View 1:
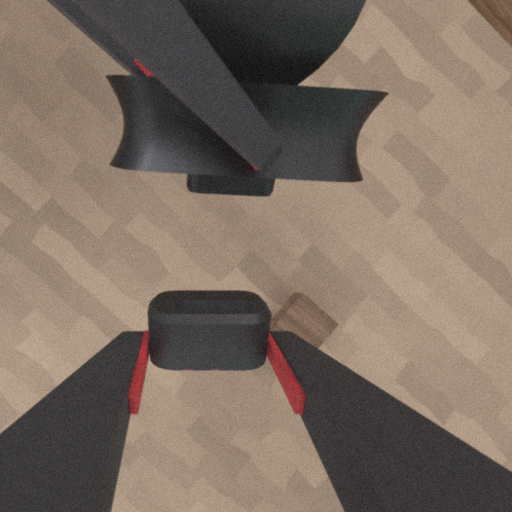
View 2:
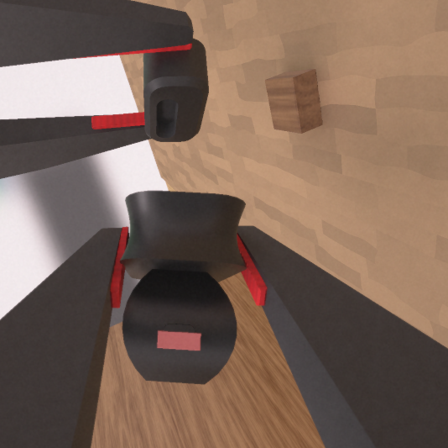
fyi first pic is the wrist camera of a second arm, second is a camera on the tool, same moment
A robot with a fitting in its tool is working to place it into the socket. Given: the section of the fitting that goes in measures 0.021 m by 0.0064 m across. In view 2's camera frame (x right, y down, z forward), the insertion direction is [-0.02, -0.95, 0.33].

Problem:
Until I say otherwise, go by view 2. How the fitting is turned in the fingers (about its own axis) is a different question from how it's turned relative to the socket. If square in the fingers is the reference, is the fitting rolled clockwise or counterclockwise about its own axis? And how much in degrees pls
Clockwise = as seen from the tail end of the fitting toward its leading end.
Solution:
0°
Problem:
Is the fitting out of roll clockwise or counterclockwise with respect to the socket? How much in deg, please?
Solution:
0°
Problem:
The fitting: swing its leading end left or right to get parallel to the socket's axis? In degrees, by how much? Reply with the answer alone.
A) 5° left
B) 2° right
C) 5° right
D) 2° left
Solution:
A
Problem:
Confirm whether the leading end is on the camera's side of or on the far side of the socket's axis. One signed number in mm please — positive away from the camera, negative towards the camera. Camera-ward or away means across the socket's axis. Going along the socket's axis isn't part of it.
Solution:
2.9
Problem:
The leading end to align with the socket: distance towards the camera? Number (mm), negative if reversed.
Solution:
2.9
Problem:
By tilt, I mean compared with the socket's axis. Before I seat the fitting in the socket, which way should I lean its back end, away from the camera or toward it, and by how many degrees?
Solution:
Toward the camera, by 3 degrees.
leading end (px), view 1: [229, 192]
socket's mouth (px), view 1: [214, 305]
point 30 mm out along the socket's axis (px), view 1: [220, 187]
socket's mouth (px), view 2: [166, 120]
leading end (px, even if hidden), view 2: [180, 204]
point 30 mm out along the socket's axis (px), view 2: [169, 205]
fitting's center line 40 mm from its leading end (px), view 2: [174, 342]
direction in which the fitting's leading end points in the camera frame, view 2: [0.06, -0.96, 0.28]
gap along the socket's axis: 28.5 mm
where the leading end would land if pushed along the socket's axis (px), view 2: [176, 125]
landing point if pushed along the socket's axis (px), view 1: [223, 299]
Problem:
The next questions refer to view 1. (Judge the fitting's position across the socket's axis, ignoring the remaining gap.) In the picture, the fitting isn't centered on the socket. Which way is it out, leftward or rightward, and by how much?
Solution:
Rightward, 2.2 mm
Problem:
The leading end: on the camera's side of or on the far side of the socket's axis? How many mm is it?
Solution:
far side, 3.9 mm
